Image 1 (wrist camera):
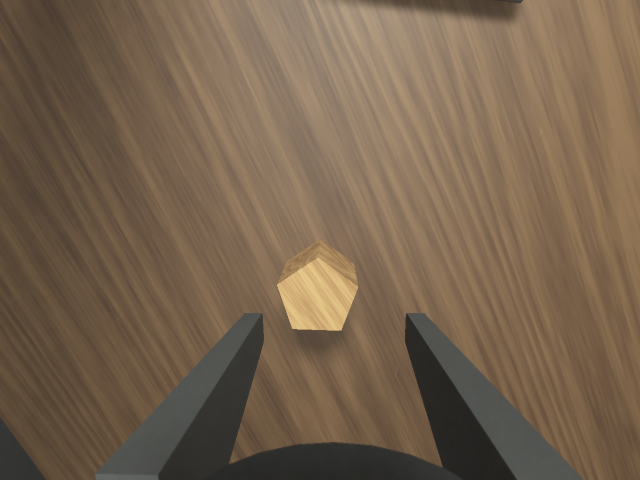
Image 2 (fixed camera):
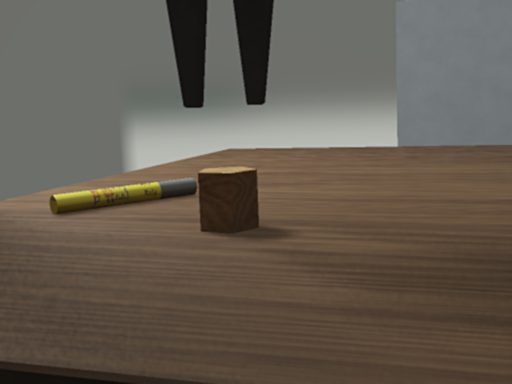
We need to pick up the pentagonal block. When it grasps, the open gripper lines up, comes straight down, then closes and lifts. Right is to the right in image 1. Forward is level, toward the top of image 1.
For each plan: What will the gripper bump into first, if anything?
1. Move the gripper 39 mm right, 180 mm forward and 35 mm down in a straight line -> Nothing
